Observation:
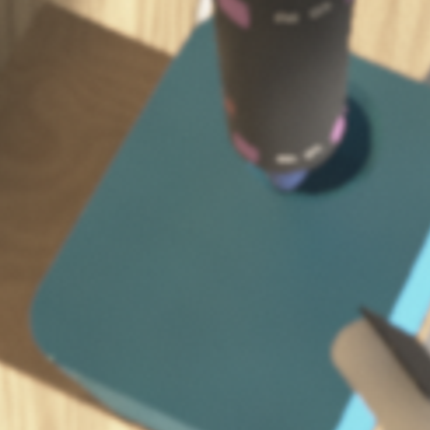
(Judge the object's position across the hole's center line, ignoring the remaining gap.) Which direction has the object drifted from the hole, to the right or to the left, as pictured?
It has drifted to the left.
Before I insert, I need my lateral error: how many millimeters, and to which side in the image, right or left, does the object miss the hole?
7.5 mm, left
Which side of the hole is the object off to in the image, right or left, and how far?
Left, 7.5 mm
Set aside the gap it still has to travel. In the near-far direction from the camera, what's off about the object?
It's too near the camera.
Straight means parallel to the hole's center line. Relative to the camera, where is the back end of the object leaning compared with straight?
Toward the camera
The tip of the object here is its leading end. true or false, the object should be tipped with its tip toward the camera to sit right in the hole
true
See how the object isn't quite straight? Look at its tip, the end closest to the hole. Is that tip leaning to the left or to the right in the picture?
Left
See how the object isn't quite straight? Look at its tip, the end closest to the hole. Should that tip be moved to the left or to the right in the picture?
Right
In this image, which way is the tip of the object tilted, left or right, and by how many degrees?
Left, 5 degrees
